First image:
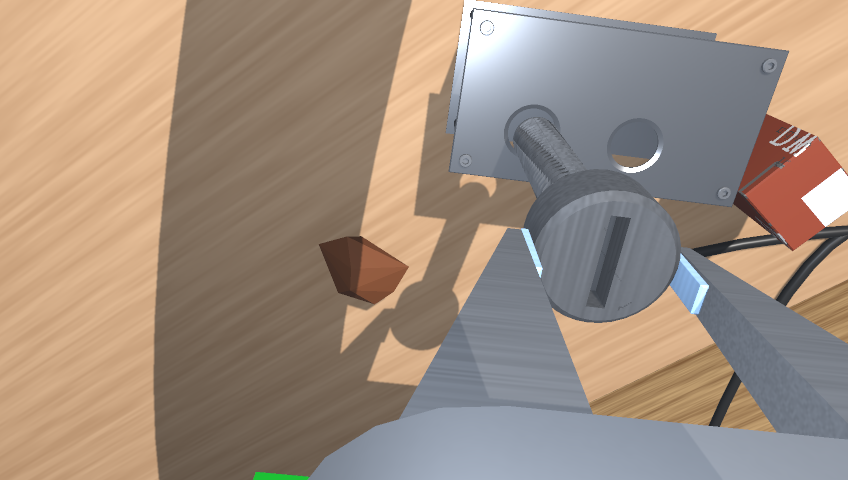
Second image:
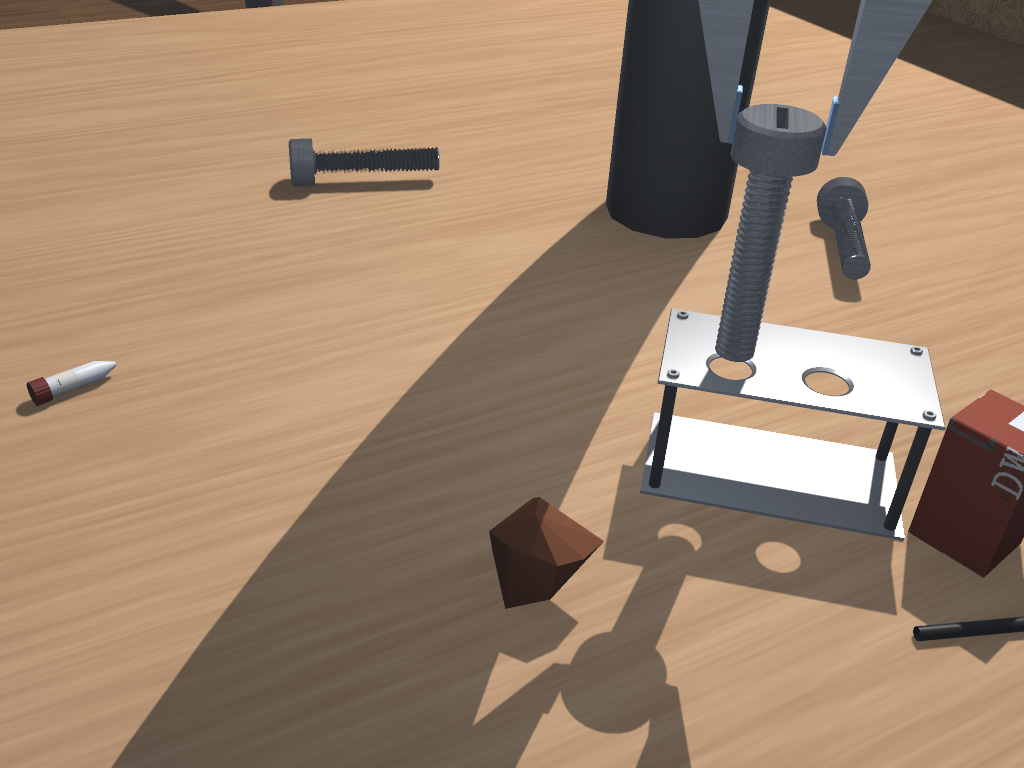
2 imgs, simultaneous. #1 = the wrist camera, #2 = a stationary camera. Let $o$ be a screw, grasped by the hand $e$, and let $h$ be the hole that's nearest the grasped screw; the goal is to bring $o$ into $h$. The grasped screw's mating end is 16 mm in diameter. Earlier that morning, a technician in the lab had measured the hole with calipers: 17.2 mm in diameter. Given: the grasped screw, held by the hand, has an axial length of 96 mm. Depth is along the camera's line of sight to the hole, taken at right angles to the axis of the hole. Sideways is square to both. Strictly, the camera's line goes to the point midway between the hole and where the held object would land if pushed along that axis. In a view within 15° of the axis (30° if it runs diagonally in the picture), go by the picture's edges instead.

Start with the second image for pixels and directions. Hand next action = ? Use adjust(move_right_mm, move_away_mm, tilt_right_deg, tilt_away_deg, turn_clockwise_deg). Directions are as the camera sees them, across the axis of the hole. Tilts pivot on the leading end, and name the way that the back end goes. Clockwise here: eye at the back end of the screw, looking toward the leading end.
adjust(-0.1, 0.2, 0, 0, 0)
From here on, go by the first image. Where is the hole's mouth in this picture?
(532,132)
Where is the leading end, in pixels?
(535,138)
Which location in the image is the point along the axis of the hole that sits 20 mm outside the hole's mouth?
(541,148)
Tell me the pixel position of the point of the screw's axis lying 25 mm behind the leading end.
(547,159)
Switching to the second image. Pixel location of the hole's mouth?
(731,366)
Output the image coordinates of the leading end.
(734,351)
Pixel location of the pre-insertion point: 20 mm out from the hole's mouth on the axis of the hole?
(740,323)
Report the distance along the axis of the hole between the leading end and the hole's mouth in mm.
7 mm
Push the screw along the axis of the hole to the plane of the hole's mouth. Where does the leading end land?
(731,366)
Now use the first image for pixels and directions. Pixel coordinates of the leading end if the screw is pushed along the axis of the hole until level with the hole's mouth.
(532,133)
